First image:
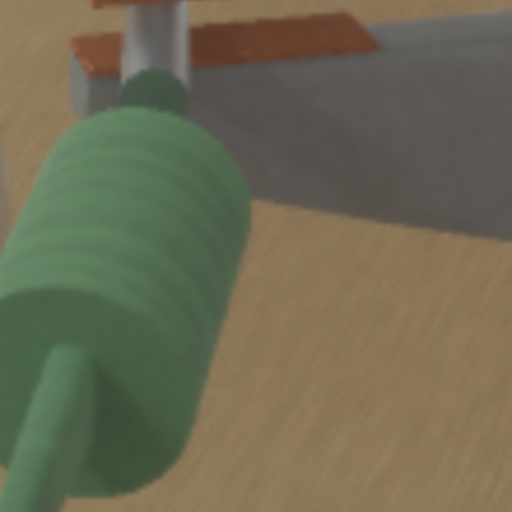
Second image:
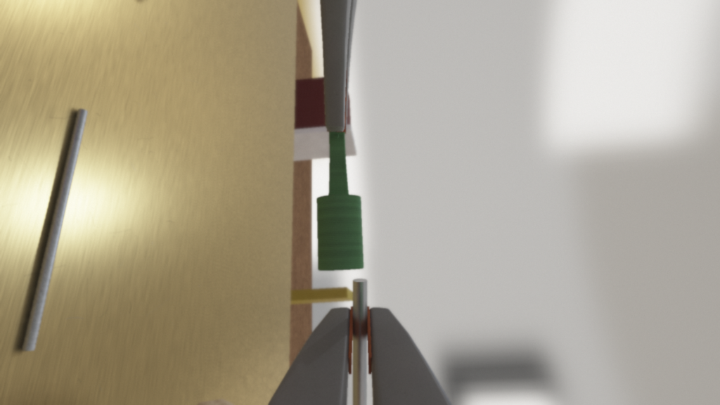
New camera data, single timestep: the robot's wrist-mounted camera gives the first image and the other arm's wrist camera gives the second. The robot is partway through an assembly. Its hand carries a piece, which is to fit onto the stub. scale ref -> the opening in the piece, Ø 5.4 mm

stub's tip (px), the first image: (154, 100)
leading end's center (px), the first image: (145, 201)
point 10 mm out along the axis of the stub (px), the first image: (152, 162)
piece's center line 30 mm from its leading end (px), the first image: (53, 442)
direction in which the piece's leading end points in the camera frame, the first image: [0.28, -0.36, 0.89]
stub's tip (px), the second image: (360, 280)
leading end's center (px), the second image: (341, 269)
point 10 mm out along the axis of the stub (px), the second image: (360, 251)
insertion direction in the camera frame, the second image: [0.00, 1.00, 0.02]
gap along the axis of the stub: 4 mm
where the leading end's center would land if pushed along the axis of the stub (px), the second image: (341, 279)
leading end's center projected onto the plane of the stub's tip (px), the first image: (146, 178)
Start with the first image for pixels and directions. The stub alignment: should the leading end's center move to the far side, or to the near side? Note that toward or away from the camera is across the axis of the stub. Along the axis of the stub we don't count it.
near side
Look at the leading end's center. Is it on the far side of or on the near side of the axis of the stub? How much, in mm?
far side, 7 mm
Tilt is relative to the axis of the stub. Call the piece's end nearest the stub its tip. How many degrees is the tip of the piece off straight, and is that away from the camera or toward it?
2°, toward the camera
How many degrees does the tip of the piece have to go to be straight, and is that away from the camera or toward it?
2°, away from the camera
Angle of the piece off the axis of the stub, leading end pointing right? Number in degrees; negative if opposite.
10
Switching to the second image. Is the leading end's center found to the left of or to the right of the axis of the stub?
left
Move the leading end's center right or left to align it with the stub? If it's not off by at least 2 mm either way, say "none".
right
